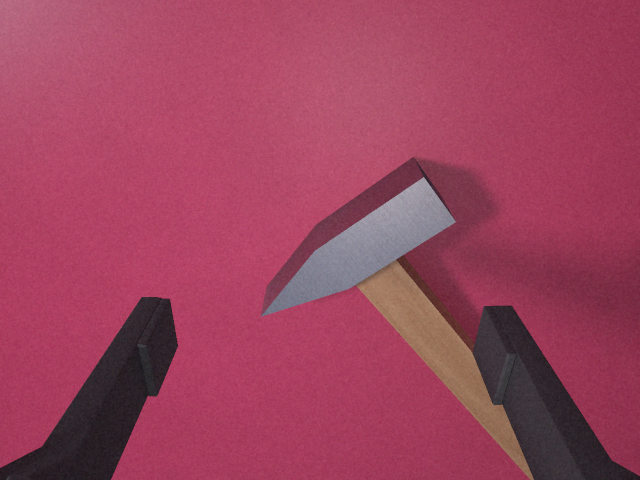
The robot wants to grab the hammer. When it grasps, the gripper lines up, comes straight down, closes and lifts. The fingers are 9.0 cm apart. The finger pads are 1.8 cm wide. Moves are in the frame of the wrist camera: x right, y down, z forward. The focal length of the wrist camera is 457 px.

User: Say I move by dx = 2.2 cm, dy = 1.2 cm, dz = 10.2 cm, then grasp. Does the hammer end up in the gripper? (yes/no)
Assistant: no

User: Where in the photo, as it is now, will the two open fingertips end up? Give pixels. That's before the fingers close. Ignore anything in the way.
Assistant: (278, 309) and (452, 313)

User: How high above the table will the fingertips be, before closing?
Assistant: 1.5 cm

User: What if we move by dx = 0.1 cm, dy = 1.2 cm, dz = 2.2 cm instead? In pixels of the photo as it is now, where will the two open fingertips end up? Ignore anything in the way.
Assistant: (196, 346) and (457, 353)

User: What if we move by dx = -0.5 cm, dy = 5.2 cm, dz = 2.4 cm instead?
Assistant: (182, 458) and (439, 465)
